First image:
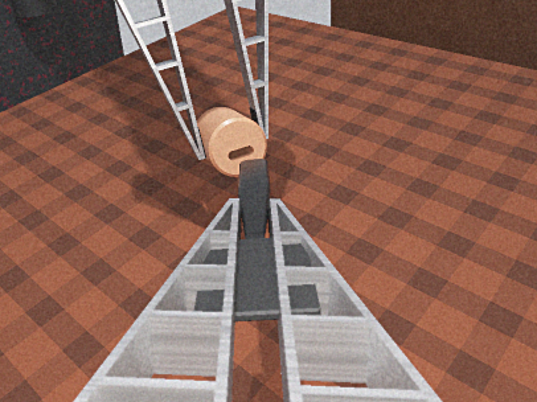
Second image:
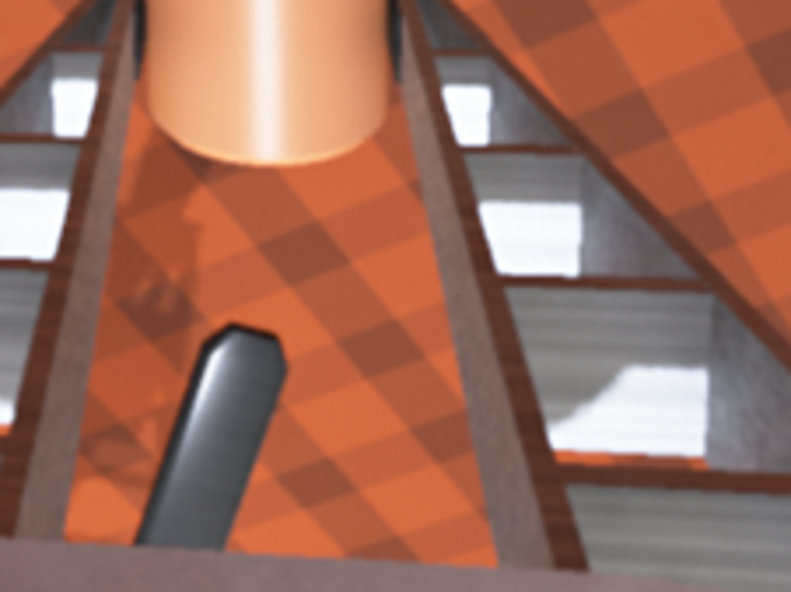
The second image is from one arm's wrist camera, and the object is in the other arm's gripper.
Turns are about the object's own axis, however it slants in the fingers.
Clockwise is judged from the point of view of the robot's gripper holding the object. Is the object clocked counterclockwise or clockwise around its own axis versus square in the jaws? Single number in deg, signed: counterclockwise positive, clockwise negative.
5
